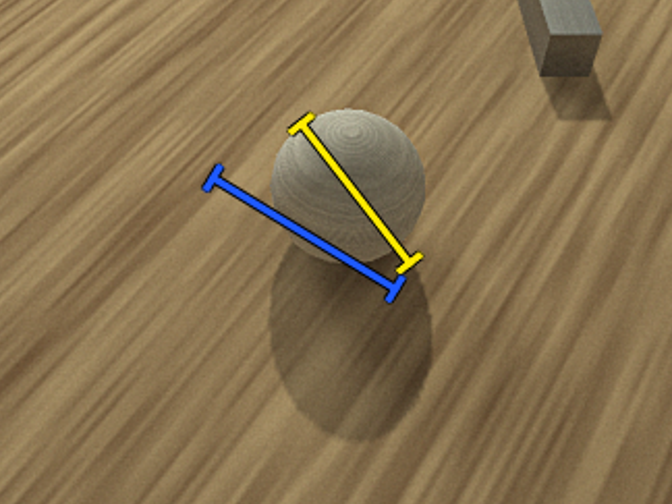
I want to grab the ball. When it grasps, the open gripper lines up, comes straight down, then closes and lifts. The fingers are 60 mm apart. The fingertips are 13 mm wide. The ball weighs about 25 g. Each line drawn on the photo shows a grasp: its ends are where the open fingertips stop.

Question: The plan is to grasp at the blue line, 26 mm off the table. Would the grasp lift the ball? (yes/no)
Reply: no
